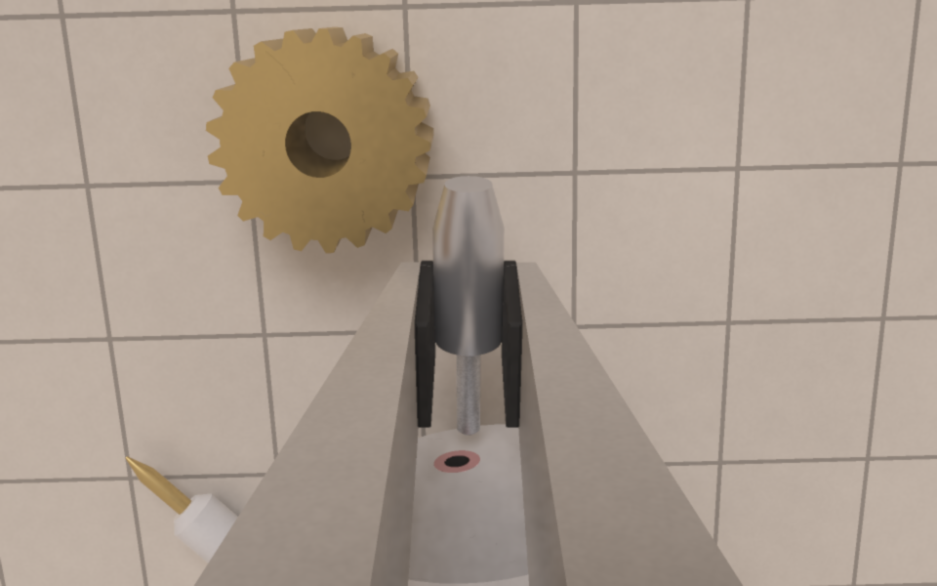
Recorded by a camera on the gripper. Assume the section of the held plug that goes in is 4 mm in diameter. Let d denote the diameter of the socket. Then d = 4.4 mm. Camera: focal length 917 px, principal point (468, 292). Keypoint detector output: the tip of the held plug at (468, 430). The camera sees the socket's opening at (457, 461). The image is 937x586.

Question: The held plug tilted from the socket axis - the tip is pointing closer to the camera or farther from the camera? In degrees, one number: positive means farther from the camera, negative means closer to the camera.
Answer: 10
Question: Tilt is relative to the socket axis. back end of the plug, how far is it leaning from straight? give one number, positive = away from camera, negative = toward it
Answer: -10°
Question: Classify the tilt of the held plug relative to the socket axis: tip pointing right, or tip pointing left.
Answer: Left
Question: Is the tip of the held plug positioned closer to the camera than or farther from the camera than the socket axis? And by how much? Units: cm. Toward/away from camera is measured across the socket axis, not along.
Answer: Farther, 0.3 cm
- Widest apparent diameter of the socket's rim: 26 px
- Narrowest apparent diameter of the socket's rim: 12 px
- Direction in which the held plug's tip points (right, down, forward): [0.00, 0.89, 0.45]
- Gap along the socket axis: 0.4 cm
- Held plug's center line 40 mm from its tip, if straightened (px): (441, 200)
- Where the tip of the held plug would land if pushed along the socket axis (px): (470, 451)
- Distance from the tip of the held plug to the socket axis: 0.4 cm
